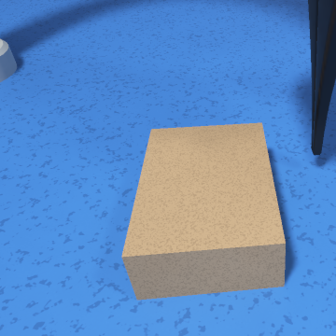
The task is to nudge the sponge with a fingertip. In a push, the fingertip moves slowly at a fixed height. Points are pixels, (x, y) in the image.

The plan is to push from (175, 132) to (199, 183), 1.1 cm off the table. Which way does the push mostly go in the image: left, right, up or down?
down

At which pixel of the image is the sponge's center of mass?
(209, 197)

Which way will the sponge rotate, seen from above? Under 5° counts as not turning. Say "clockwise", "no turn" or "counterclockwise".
no turn
